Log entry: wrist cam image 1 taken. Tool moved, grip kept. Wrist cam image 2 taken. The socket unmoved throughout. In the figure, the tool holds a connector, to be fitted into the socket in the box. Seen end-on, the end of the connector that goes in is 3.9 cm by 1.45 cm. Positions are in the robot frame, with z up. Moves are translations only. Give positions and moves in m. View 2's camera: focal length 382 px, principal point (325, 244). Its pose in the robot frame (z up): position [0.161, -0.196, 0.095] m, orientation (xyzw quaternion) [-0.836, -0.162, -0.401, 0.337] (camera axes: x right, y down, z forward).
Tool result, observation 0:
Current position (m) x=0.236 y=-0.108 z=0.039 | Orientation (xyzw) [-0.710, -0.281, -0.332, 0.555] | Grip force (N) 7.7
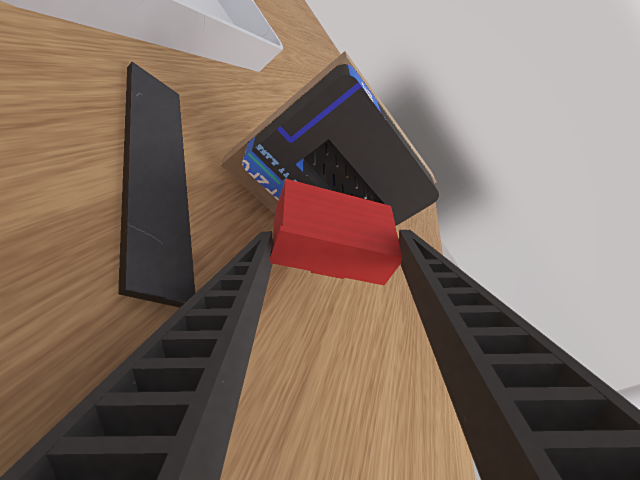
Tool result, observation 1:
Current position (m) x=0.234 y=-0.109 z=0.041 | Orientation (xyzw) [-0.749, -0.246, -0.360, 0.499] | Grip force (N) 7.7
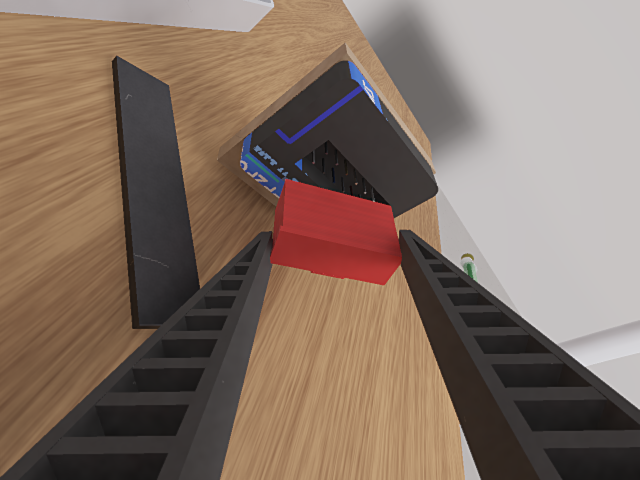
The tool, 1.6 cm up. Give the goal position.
x=0.234 y=-0.109 z=0.057
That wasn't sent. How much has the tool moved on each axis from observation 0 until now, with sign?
x=-0.002 y=-0.001 z=0.002
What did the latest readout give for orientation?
[-0.749, -0.246, -0.360, 0.499]
